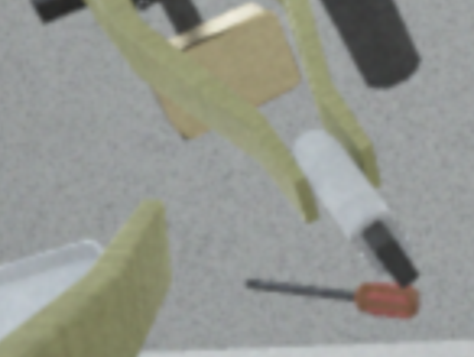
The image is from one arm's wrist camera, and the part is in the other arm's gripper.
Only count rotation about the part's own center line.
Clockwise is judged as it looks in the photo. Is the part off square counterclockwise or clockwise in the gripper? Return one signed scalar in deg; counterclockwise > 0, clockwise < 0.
13.3

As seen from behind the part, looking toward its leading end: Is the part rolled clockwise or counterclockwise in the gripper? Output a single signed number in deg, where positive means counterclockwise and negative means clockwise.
-13.3

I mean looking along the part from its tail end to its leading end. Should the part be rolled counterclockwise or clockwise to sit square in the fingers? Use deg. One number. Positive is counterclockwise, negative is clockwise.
13.3

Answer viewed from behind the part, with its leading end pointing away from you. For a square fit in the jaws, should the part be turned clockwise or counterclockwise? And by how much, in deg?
counterclockwise, 13.3 degrees
